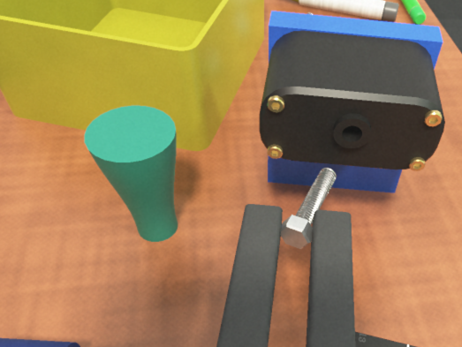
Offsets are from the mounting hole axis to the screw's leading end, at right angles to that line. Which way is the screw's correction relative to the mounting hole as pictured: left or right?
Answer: Right

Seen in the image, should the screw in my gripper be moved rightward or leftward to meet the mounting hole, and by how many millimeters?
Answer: Rightward, 7.7 mm

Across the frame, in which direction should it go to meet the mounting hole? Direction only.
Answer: right

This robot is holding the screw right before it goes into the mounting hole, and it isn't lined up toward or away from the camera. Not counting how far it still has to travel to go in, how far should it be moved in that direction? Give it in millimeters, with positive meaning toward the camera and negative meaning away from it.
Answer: +15.9 mm

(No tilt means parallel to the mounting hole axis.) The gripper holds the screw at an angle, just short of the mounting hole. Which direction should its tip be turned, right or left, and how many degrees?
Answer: Left, 19 degrees

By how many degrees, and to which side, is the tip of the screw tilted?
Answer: 19° to the right

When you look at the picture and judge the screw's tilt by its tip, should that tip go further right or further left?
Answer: The tip should go further left.

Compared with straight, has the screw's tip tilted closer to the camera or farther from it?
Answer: Farther from the camera.
